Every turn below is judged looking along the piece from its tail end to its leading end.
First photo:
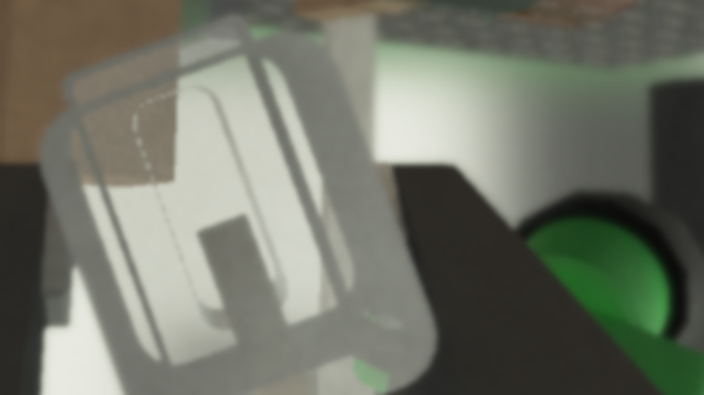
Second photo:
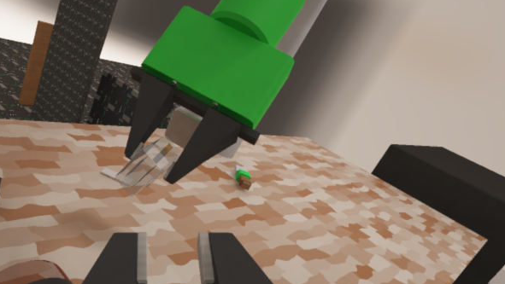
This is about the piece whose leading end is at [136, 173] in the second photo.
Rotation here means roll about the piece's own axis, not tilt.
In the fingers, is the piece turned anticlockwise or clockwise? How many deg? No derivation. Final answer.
20° anticlockwise

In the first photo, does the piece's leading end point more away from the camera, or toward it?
away
